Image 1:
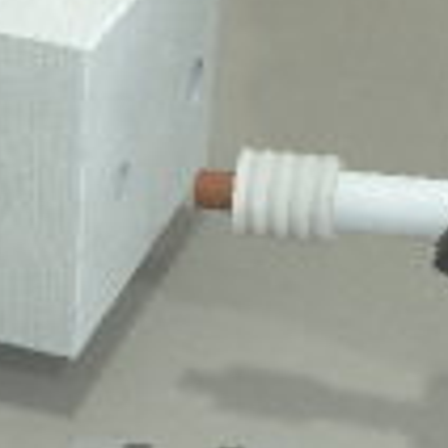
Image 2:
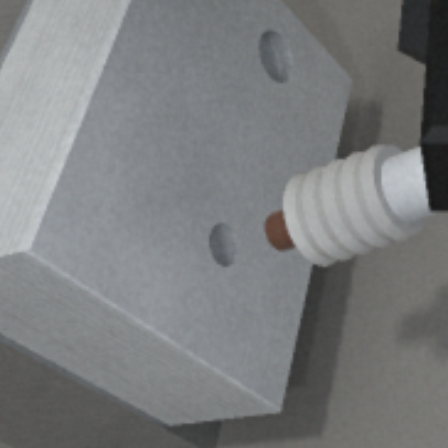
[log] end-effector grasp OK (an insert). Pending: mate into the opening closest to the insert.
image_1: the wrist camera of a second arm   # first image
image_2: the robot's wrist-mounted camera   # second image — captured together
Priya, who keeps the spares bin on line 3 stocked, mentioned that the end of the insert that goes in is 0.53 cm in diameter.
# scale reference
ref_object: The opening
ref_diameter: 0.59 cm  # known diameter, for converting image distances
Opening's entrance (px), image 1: (121, 183)
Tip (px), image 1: (197, 188)
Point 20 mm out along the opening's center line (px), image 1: (262, 212)
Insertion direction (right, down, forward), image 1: [-0.95, -0.20, 0.22]
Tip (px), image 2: (277, 232)
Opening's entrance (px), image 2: (224, 244)
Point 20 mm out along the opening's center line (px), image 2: (349, 219)
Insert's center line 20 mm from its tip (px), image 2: (408, 186)
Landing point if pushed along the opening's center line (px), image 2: (208, 246)
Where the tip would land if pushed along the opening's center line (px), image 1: (118, 172)

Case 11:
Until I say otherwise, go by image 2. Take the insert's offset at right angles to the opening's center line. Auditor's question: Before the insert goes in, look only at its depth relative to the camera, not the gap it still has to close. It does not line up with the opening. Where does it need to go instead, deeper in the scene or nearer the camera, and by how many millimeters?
Deeper in the scene, 3 mm

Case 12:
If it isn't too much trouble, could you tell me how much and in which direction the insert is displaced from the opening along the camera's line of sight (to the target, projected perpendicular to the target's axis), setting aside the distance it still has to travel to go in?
3 mm toward the camera

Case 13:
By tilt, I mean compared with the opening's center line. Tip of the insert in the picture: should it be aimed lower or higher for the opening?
higher

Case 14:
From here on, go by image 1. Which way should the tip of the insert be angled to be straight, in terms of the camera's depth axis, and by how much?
Away from the camera, 2°

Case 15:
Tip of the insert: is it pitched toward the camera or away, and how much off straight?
Toward, 2°

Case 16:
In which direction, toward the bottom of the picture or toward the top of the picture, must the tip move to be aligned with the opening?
Down

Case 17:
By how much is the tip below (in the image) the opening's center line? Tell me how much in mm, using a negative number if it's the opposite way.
-1
